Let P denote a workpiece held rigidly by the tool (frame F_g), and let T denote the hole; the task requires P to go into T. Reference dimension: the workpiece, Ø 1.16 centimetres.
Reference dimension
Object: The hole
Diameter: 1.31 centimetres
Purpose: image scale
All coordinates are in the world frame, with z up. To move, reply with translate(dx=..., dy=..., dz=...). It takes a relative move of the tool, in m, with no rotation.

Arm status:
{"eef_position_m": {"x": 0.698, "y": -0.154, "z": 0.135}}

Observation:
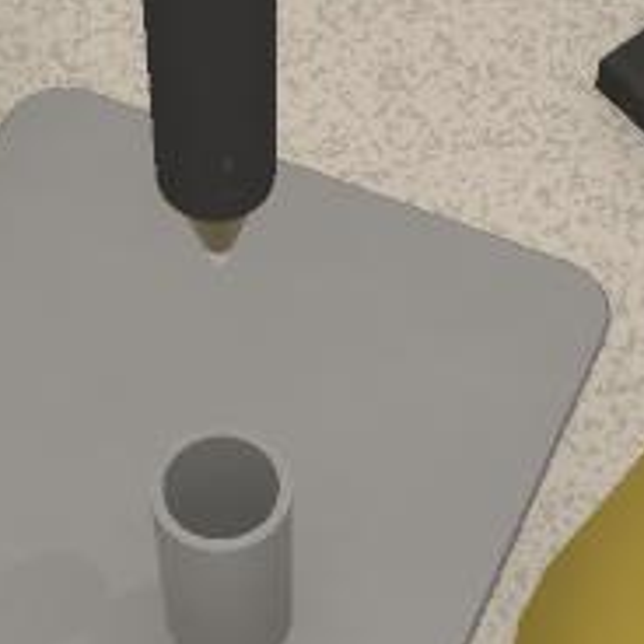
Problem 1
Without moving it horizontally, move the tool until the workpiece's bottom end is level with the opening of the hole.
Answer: translate(dx=0.000, dy=0.000, dz=-0.027)
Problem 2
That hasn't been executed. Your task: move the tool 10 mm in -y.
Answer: translate(dx=0.000, dy=-0.010, dz=0.000)
